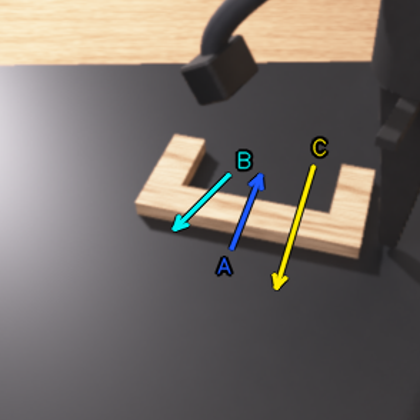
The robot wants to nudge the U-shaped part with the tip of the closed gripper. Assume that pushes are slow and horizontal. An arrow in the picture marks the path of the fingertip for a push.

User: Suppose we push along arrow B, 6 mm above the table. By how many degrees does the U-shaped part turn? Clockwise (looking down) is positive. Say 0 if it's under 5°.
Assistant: -22
